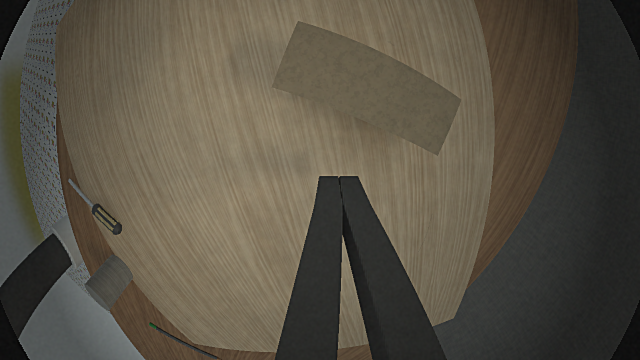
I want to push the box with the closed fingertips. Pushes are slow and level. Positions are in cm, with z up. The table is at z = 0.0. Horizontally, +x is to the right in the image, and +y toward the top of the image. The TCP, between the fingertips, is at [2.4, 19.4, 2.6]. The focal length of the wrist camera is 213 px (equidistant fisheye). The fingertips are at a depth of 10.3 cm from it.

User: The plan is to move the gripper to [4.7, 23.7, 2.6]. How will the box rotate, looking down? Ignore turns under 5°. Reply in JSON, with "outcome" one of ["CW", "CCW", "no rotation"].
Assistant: {"outcome": "CCW"}

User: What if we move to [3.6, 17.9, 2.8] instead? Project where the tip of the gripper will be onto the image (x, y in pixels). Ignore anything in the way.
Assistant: [360, 215]

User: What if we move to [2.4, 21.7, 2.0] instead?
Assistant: [338, 139]
